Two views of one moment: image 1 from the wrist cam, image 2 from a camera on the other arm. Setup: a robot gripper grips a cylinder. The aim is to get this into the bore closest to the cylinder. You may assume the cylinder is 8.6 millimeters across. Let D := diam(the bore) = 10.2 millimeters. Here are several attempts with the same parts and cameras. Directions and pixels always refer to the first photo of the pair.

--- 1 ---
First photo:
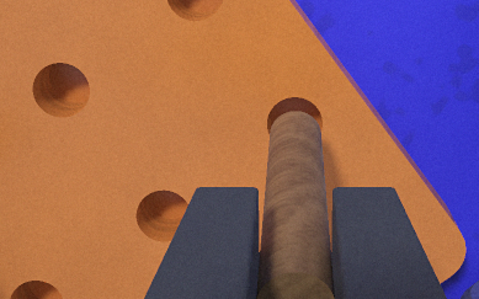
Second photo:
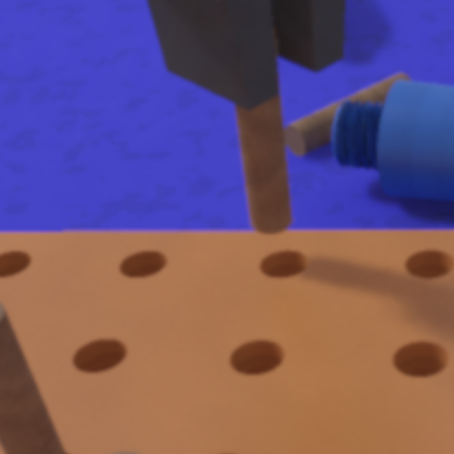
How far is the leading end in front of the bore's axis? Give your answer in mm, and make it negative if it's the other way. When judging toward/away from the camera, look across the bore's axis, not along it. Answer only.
1.7
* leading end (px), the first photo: [295, 134]
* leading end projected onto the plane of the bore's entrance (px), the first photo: [294, 115]

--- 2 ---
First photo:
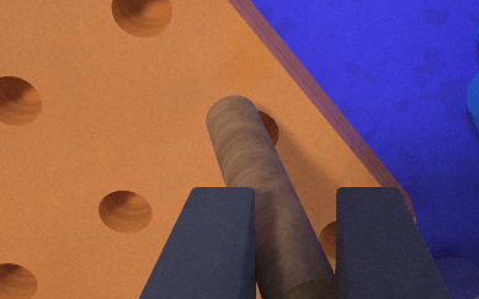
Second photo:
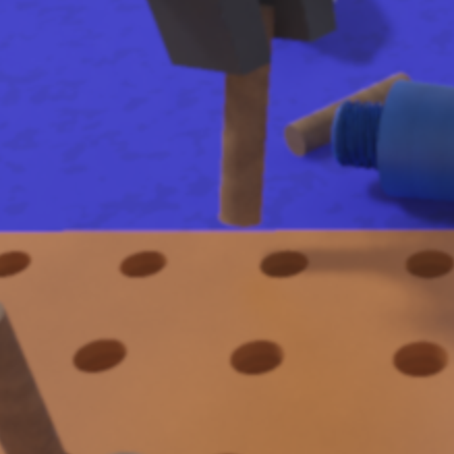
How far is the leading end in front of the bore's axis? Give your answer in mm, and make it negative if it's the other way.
8.2
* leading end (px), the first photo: [231, 118]
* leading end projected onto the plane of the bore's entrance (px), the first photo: [236, 92]
